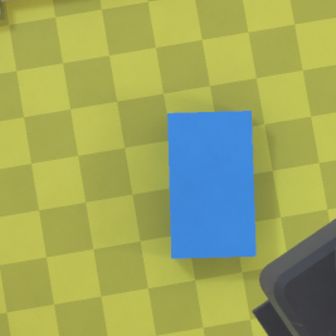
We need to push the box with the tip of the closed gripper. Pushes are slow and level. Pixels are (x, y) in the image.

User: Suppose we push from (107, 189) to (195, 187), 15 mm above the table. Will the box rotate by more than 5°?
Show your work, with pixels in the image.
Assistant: In the image, it goes mostly right.
The center of mass is at (211, 185).
The push's line passes through the center of mass.
Pushing right, through the center of mass, slides it with almost no turn.
Answer: No.
